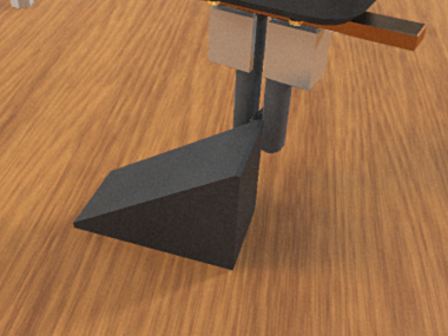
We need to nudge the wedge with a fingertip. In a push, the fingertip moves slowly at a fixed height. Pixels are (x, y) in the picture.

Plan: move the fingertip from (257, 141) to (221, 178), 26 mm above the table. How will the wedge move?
It slides, and turns clockwise by about 25° (seen from above).
